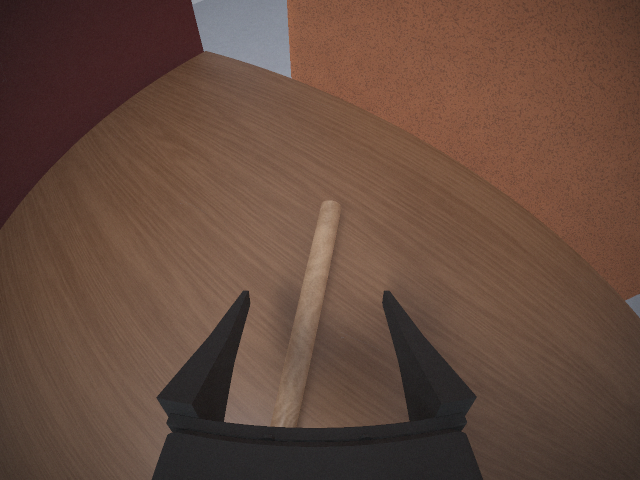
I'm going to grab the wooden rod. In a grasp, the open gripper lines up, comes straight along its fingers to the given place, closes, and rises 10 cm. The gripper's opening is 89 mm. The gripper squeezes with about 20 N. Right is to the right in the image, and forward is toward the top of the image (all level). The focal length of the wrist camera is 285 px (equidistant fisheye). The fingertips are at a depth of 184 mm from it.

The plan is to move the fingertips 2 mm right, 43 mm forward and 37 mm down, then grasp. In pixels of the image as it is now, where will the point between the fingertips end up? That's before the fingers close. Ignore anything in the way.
[318, 259]

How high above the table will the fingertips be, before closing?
15 mm

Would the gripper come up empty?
No

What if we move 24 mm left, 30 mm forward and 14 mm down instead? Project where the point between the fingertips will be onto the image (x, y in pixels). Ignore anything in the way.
[283, 263]

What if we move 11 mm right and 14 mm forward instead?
[332, 278]

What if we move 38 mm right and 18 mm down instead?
[369, 303]

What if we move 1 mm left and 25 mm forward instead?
[314, 263]
